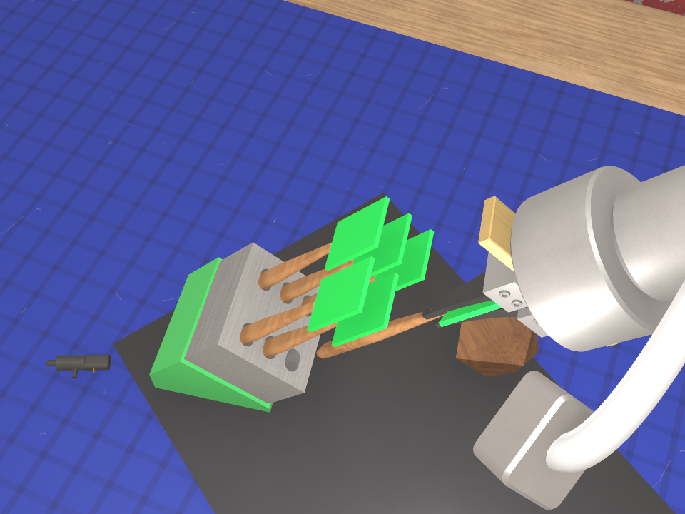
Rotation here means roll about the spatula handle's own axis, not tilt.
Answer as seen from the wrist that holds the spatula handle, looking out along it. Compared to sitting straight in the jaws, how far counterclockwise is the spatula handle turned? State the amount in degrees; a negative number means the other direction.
-27.2
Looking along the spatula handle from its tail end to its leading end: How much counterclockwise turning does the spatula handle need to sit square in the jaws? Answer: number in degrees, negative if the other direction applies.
+27.2
